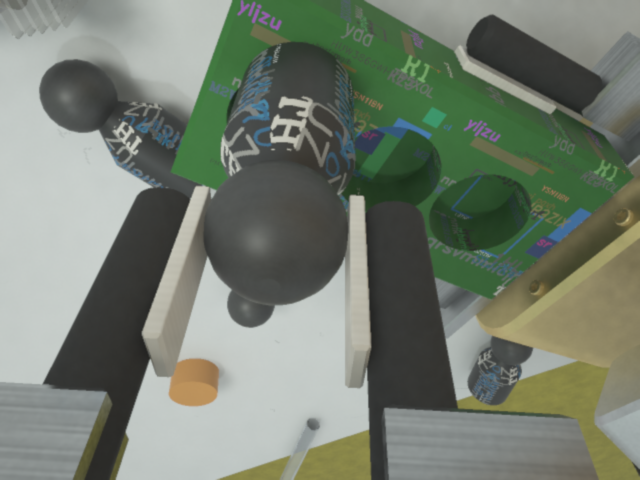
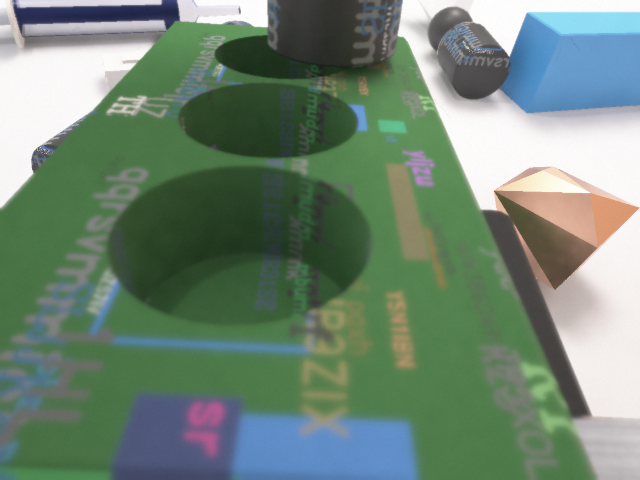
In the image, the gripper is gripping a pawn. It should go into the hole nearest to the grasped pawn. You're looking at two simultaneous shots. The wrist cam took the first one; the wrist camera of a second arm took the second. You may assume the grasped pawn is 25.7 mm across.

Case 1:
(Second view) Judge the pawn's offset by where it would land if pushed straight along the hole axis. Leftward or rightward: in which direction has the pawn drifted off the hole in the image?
Rightward
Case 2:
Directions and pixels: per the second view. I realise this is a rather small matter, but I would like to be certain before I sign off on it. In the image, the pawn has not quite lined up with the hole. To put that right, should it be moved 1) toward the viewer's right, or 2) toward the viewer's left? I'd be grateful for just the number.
2
